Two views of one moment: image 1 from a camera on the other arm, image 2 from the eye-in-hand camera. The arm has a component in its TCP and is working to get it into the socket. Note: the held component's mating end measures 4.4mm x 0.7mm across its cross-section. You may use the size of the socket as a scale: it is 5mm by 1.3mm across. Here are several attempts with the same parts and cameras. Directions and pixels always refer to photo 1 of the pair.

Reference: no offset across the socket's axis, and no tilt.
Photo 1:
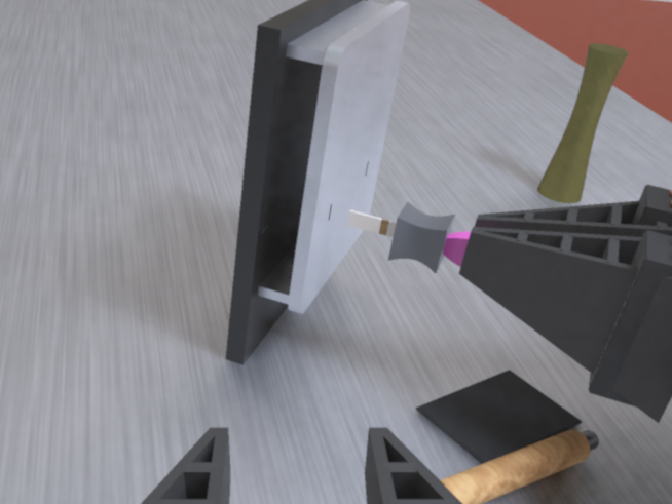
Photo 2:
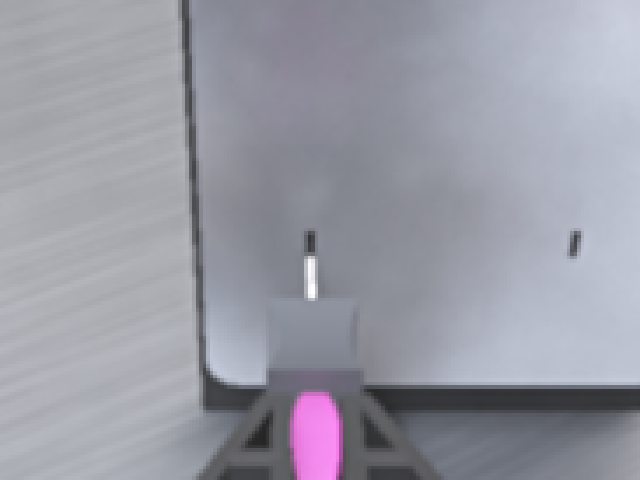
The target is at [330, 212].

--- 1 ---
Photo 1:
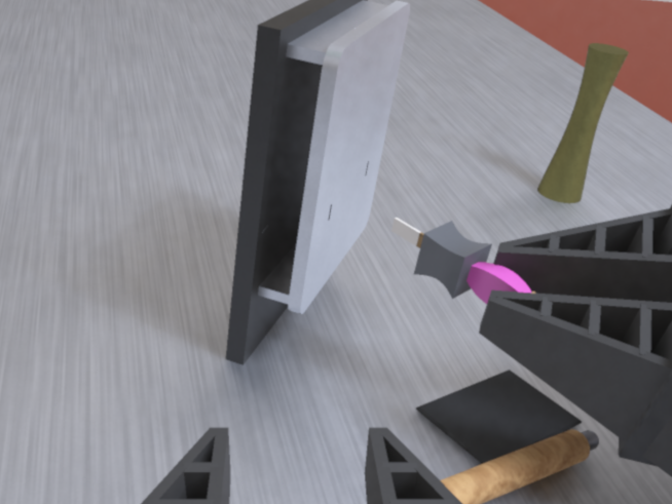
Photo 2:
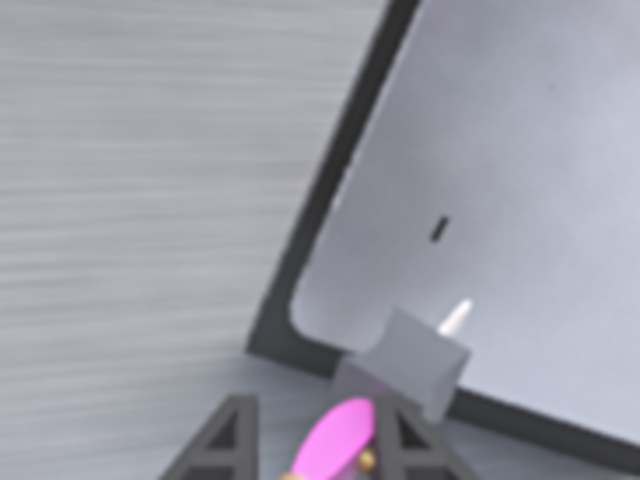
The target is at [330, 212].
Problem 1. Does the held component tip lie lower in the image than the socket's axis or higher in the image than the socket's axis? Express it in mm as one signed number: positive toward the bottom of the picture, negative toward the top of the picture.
-1
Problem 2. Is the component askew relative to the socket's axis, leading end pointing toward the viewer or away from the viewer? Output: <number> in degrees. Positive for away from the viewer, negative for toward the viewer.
23
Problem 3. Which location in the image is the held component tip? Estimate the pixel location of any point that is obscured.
[393, 224]
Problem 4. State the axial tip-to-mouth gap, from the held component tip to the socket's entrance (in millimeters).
18

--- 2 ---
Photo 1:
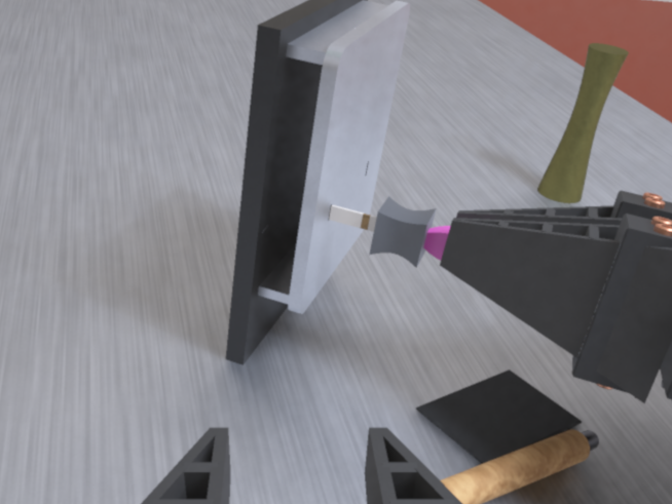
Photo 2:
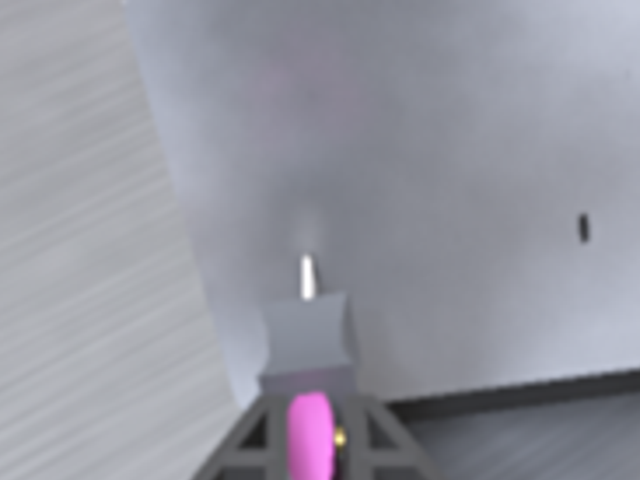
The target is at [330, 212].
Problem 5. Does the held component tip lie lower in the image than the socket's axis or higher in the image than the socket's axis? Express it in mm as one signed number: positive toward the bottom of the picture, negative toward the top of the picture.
0
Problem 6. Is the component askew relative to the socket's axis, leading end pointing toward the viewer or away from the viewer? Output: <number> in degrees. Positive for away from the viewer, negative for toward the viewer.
0
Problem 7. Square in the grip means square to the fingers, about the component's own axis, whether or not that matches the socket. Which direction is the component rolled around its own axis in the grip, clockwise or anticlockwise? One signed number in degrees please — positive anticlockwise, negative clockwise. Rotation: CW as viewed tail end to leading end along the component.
11
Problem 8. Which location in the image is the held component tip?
[330, 212]
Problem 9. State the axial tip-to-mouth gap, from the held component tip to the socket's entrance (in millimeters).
0

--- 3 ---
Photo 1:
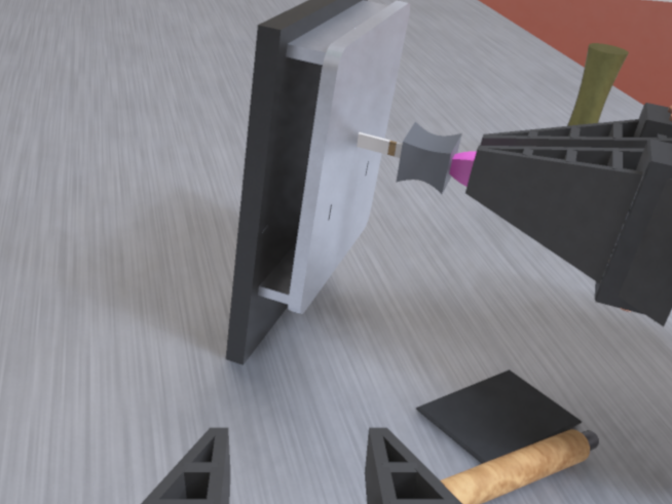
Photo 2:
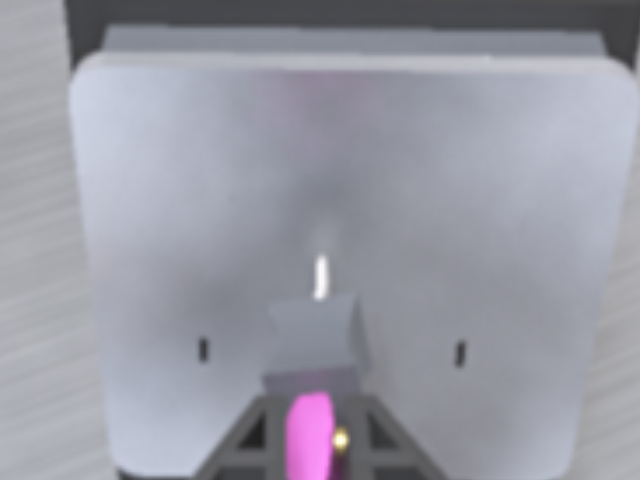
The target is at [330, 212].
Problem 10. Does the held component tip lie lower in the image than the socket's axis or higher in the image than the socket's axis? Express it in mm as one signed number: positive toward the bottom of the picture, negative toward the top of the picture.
-22
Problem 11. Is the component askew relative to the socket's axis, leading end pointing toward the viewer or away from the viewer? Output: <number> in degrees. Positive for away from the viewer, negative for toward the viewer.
1
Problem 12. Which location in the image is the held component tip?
[358, 139]
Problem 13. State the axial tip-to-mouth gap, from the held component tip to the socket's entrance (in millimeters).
0

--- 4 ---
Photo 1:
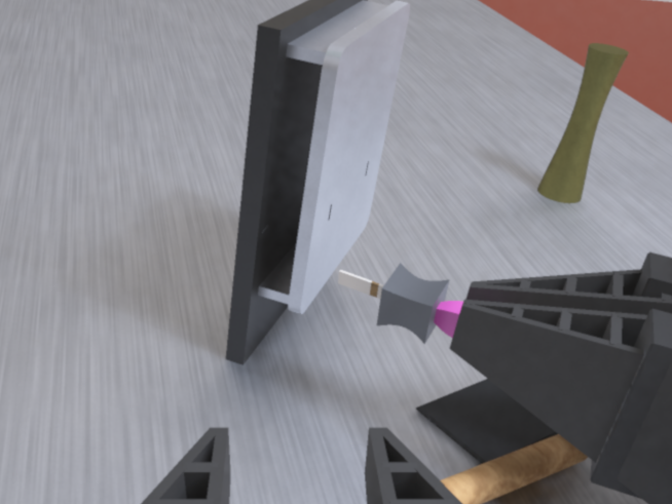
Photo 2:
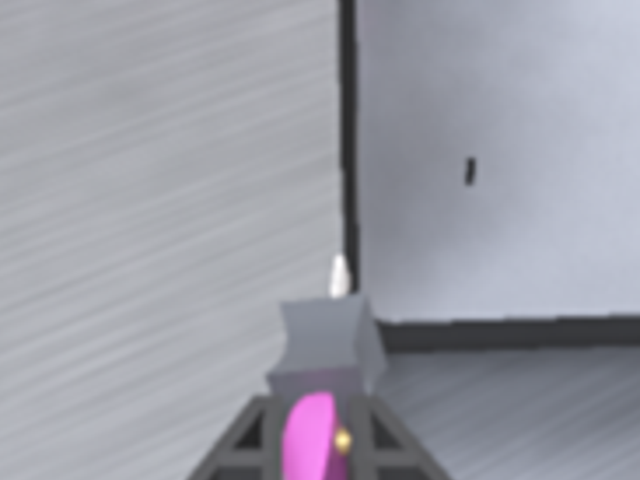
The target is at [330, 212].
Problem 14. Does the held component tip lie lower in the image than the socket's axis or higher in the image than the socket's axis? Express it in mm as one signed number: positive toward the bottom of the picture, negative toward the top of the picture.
16
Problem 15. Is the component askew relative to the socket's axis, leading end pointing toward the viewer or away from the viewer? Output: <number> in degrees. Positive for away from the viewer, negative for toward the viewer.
6
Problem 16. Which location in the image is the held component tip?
[339, 276]
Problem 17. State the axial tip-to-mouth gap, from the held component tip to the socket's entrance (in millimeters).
10
